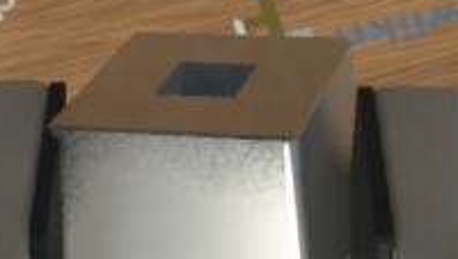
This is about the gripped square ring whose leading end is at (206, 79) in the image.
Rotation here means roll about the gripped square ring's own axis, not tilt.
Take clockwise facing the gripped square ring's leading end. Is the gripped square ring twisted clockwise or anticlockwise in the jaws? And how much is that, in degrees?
clockwise, 18°

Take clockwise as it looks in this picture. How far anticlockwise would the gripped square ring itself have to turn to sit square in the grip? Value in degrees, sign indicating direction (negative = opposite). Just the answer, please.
+18
